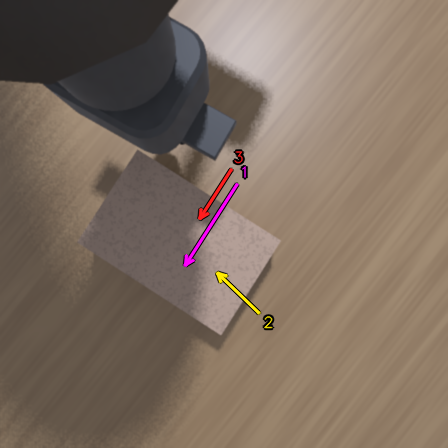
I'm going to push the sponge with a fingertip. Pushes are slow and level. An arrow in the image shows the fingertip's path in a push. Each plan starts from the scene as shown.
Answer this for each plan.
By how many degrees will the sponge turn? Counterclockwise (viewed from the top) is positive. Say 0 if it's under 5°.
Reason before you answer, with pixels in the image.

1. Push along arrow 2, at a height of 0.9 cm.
Center of mass: (182, 240)
Path: (258, 312) to (217, 273)
The line of the push goes through the center of mass.
That leaves almost no lever to turn it.
Answer: 0

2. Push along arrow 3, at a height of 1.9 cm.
Center of mass: (182, 240)
Path: (231, 169) to (200, 218)
Looking along the push, its line passes 0.2 cm left of the center of mass.
That leaves almost no lever to turn it.
Answer: 0
